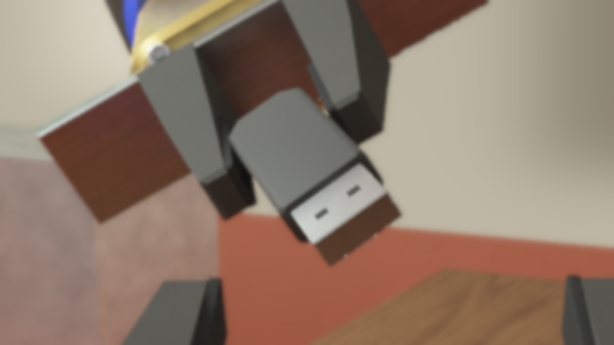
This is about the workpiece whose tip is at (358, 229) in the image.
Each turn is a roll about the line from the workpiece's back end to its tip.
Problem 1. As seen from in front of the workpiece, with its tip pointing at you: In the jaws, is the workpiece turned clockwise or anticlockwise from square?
anticlockwise
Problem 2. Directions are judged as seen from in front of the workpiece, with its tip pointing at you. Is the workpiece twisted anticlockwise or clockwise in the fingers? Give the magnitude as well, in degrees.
anticlockwise, 3 degrees
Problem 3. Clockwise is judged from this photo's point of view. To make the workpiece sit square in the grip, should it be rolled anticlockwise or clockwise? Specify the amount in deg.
clockwise, 3 degrees
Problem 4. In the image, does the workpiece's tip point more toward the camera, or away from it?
toward
